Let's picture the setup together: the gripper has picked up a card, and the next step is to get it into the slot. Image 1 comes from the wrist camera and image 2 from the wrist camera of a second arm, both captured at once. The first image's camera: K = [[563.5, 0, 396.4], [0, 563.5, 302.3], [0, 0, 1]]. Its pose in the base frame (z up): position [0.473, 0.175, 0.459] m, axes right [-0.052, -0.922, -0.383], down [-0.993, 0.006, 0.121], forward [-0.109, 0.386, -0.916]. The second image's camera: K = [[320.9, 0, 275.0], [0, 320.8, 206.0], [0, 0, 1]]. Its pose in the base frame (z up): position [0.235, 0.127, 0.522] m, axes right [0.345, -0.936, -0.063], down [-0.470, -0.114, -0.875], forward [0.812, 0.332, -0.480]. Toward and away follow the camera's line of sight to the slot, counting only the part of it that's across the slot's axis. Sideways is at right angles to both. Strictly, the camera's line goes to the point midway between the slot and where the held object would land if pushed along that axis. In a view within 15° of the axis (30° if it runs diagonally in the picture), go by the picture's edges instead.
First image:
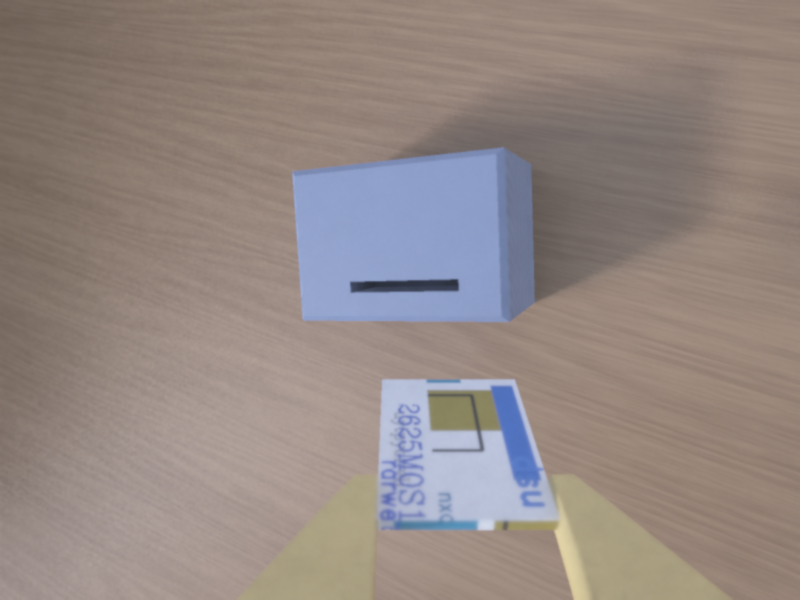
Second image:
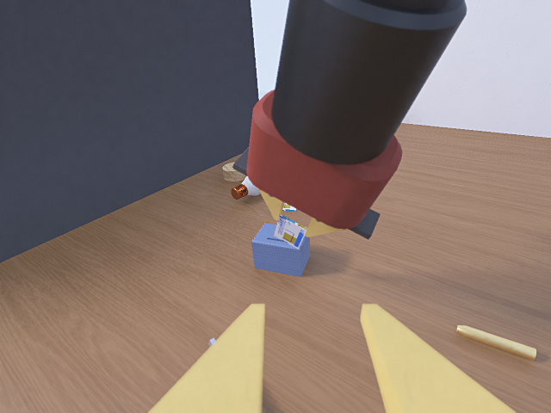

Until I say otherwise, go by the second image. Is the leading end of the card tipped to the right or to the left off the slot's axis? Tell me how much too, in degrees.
left, 11.0°

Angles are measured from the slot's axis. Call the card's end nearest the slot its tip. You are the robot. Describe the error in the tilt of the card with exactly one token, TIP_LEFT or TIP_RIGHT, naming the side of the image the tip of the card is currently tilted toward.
TIP_LEFT

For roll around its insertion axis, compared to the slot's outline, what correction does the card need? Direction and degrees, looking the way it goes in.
Counterclockwise 7.2°

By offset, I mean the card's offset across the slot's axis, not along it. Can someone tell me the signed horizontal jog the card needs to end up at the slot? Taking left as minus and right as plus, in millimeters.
-6 mm

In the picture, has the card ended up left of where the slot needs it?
No

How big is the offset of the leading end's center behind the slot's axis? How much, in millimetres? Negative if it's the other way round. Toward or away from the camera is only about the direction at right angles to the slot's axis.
-20

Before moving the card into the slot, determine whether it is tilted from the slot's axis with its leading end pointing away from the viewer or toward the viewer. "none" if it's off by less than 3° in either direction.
away

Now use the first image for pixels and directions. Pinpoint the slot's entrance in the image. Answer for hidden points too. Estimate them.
(402, 286)

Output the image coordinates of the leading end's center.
(448, 383)

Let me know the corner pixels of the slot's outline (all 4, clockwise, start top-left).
(349, 281), (458, 279), (459, 291), (350, 292)

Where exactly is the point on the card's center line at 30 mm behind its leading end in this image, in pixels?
(466, 513)

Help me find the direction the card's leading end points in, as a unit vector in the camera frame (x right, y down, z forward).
[0.00, -0.45, 0.89]

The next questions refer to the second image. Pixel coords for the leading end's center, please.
(286, 241)

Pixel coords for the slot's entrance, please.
(279, 240)

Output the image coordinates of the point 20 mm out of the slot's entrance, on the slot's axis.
(278, 222)

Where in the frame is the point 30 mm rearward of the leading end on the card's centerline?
(293, 223)

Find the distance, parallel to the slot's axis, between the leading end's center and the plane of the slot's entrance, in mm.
12 mm

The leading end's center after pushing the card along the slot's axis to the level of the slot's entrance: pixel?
(287, 253)

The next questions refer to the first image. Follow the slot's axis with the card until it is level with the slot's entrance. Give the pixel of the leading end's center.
(466, 368)
